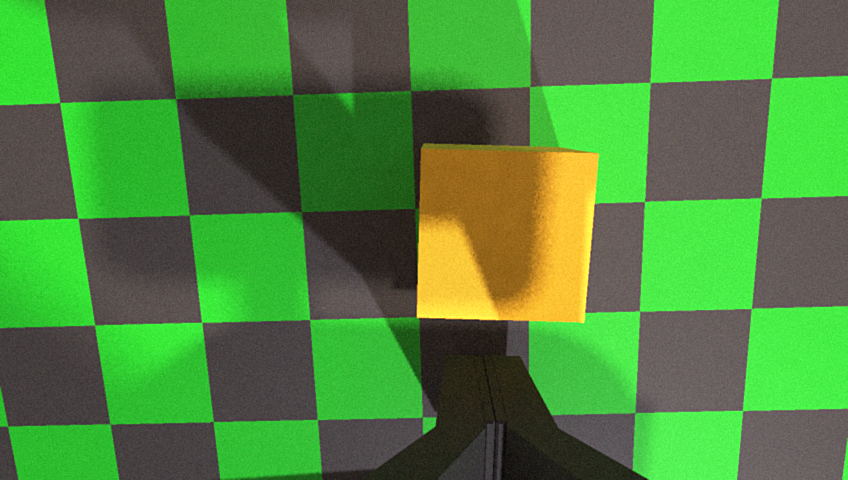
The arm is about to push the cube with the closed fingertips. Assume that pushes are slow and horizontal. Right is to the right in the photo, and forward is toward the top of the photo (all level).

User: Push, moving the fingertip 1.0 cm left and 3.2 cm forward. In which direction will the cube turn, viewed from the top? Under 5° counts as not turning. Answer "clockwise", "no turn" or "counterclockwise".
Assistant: clockwise

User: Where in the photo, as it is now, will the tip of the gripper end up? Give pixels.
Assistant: (431, 236)
